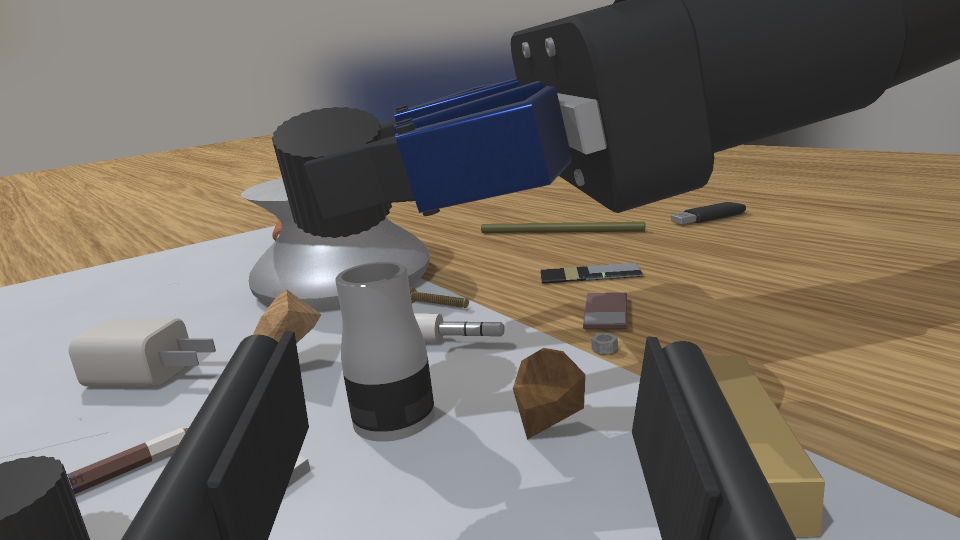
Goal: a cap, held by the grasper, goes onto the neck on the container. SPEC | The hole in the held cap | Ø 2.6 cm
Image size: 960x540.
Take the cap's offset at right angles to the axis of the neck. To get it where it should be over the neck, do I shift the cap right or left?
right
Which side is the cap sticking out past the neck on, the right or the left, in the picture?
left
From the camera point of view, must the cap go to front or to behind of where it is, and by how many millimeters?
To behind, 3.6 mm
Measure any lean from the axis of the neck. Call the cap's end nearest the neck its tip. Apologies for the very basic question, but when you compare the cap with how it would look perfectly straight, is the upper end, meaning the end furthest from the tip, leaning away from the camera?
No
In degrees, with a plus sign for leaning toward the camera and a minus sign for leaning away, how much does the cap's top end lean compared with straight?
+21°
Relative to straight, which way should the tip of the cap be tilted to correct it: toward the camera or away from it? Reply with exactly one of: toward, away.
toward
